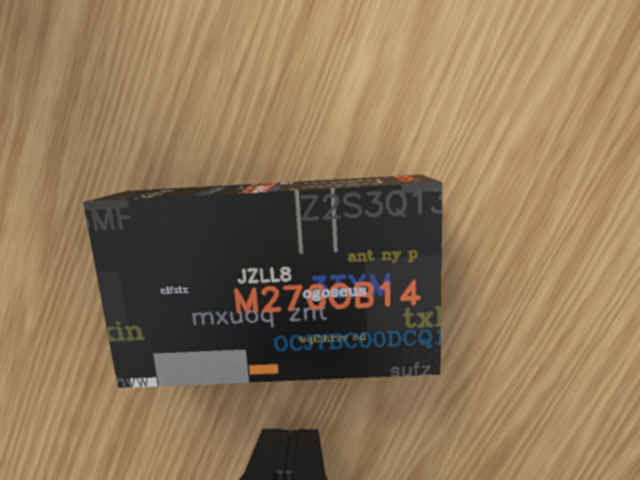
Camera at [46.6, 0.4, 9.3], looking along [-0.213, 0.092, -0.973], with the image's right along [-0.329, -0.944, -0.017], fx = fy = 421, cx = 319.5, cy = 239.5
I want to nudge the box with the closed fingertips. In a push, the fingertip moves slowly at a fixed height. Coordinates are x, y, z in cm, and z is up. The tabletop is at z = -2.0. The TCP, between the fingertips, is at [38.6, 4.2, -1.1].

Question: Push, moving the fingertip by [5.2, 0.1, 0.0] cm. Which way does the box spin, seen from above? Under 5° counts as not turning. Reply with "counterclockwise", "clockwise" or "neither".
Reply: clockwise
